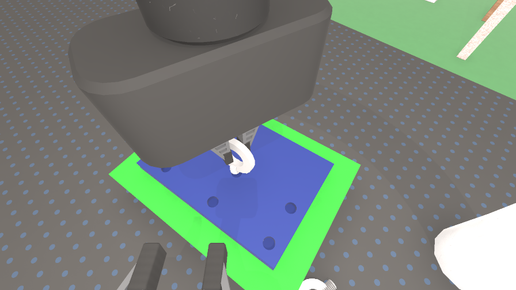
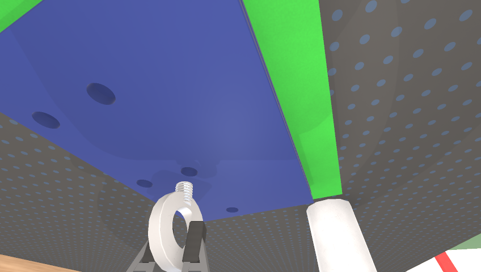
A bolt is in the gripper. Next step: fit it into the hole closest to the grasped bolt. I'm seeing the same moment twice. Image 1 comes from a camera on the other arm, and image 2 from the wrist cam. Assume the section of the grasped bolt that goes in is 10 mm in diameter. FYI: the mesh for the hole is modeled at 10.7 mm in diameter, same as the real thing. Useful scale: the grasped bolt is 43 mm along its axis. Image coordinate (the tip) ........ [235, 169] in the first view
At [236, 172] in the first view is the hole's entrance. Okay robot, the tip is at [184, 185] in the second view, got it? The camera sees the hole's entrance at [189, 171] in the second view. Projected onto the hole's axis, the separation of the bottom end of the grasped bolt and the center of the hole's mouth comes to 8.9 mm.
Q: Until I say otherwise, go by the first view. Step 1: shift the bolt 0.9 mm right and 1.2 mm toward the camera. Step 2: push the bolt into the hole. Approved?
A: Not yet. That move goes the wrong way. Swing the bolt's back end 6.9° left and 2.5° toward the camera, pivoting on its tip. Move the bolt 0.9 mm right and 1.2 mm away from the camera. Then slide it straight in.
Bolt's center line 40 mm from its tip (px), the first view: [236, 145]
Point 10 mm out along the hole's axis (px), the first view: [235, 168]
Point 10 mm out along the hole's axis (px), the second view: [185, 186]
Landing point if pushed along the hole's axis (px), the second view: [187, 172]
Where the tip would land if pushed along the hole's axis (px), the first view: [236, 173]

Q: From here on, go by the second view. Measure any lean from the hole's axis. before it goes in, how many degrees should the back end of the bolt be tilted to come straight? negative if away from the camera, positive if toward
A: -2.3°

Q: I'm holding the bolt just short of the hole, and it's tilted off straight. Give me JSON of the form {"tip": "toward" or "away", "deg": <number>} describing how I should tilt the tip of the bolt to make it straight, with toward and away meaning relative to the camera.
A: {"tip": "toward", "deg": 2.3}

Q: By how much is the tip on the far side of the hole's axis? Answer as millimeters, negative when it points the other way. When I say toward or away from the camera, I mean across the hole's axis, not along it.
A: 1.1
